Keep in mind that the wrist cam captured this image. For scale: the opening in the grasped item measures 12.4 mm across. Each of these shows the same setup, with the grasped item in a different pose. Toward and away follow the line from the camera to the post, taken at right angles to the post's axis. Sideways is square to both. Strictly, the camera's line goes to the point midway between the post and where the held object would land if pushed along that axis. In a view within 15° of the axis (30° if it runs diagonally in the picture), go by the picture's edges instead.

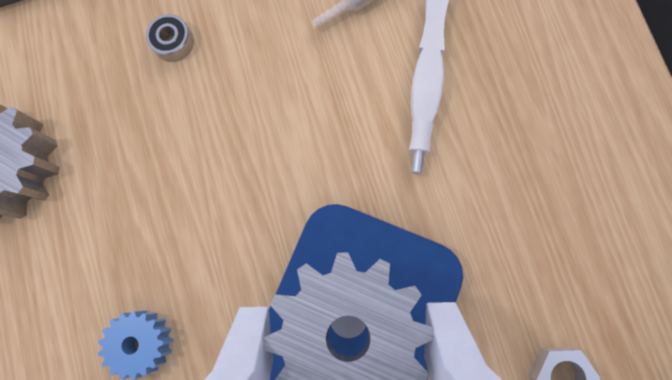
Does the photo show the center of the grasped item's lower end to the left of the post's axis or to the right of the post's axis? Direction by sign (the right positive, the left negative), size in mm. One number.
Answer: 0.0

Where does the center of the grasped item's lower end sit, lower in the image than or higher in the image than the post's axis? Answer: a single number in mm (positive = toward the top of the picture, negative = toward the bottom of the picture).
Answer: -4.5

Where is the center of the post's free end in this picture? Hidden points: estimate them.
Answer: (348, 318)

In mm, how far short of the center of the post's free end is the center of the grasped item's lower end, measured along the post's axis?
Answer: Unclear from nearly end-on: about 0 to 12 mm. A side view would help.

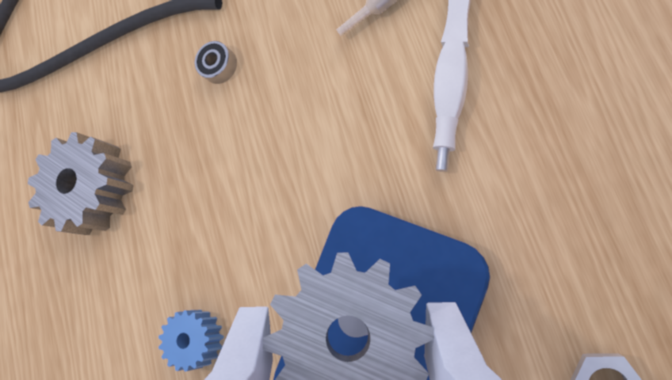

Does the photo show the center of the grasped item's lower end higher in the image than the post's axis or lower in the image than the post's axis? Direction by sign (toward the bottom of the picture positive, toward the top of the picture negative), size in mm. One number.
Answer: 4.6

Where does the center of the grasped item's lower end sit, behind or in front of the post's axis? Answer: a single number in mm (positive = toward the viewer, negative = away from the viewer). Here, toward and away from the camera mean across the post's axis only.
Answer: 0.1

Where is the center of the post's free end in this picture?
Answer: (355, 318)

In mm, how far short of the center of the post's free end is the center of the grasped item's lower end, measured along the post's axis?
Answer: 11.7 mm

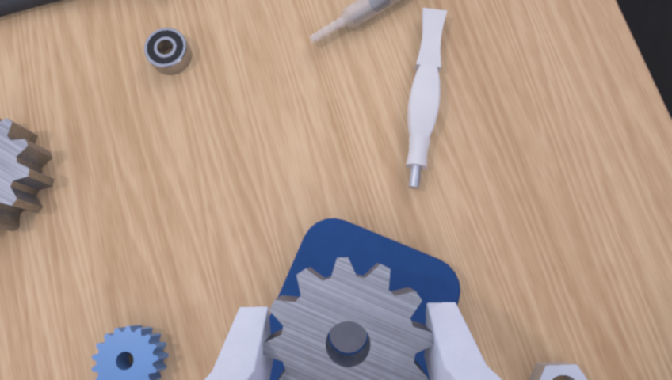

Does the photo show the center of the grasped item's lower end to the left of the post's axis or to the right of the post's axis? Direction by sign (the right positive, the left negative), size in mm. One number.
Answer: -0.1

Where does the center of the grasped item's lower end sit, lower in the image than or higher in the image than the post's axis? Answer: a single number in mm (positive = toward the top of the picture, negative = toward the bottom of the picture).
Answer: 0.1

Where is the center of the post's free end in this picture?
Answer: (348, 333)

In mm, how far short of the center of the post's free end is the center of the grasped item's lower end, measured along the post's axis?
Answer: Unclear from nearly end-on: about 0 to 13 mm. A side view would help.

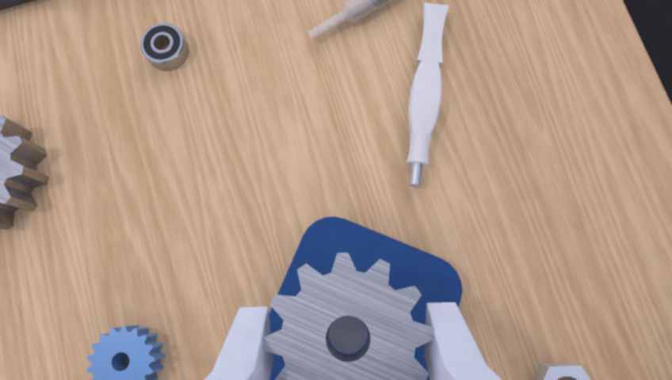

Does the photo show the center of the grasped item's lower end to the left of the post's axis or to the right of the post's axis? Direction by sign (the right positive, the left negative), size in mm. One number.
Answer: 0.0

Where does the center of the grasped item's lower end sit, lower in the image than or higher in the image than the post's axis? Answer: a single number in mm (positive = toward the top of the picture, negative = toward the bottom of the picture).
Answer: 0.0

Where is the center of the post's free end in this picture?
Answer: (347, 333)

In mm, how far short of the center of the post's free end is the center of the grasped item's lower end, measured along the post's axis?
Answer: Unclear from nearly end-on: about 0 to 9 mm. A side view would help.

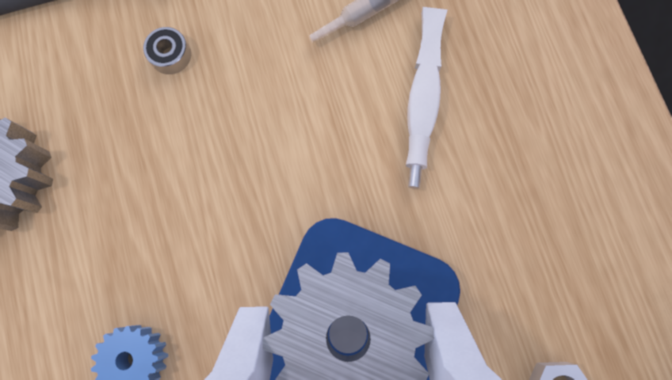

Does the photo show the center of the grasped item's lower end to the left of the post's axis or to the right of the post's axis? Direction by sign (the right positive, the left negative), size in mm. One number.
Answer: 0.0

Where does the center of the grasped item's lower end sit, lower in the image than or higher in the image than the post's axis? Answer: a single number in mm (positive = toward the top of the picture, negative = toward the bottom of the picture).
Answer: 0.1

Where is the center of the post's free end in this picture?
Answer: (347, 333)

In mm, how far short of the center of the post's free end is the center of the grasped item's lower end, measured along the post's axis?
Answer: Unclear from nearly end-on: about 0 to 12 mm. A side view would help.

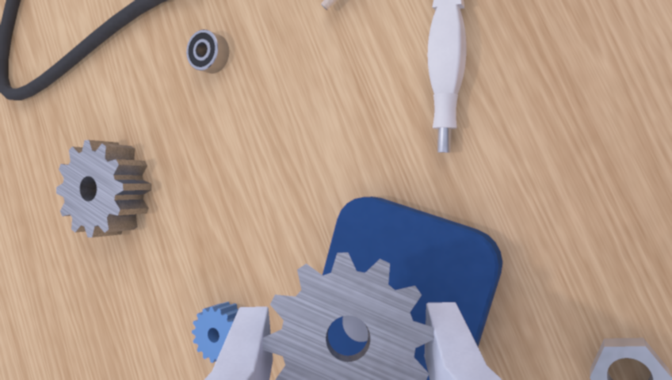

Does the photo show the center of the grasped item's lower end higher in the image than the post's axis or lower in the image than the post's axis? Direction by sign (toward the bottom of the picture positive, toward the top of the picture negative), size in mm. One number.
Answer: 1.4

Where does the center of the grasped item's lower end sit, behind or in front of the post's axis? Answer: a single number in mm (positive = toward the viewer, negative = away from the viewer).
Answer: 1.0

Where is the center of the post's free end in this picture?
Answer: (359, 323)

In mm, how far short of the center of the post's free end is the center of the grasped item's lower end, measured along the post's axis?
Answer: 11.8 mm
